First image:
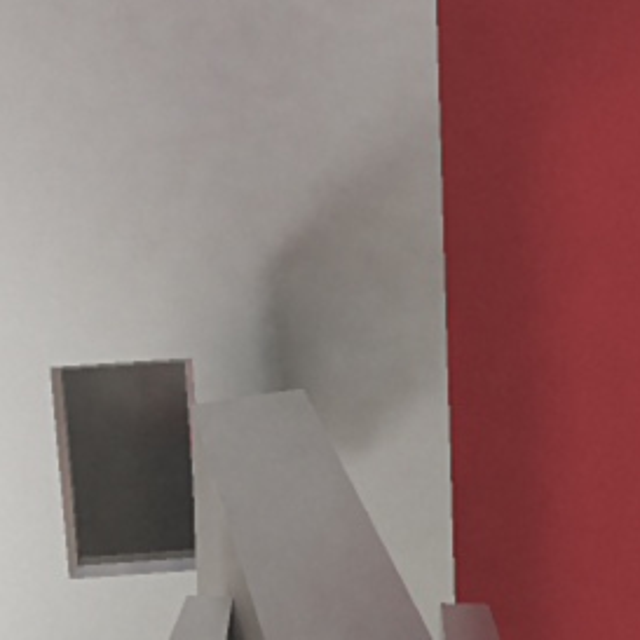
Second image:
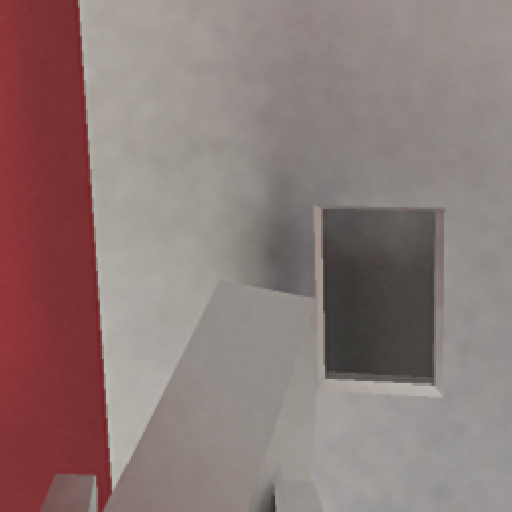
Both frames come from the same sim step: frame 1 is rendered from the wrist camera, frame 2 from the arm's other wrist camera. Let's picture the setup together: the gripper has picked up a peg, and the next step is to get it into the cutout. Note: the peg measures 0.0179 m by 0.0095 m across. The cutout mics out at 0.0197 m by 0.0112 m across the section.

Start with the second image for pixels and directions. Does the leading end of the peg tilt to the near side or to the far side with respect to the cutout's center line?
Near side
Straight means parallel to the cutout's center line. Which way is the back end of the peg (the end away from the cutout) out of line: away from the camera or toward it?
Away from the camera
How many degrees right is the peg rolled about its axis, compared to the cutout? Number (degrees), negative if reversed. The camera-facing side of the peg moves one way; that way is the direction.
2.0
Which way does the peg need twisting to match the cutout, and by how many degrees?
Counterclockwise, 2.0°
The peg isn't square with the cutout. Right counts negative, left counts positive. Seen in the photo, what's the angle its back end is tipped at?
11.8°
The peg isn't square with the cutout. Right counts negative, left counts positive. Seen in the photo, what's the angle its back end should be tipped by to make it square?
-11.8°
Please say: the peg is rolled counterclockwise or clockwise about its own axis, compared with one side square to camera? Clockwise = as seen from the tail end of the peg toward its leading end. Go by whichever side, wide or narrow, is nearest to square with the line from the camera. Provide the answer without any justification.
Counterclockwise
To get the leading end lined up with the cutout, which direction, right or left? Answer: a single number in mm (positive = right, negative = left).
10.9
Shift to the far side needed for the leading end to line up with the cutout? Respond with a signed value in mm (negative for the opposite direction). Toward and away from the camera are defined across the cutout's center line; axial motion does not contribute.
-2.2
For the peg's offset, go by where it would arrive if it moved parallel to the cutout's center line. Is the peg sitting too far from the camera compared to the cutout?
Yes
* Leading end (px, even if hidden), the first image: [247, 489]
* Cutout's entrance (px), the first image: [129, 470]
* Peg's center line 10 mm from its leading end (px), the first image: [273, 563]
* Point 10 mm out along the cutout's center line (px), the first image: [117, 543]
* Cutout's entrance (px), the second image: [379, 301]
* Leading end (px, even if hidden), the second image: [270, 363]
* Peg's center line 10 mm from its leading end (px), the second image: [243, 435]
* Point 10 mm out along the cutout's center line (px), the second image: [386, 363]
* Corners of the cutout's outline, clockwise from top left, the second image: [321, 212], [436, 215], [435, 390], [325, 384]
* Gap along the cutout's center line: 7.5 mm
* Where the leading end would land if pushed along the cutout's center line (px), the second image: [272, 317]
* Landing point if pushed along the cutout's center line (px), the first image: [247, 438]
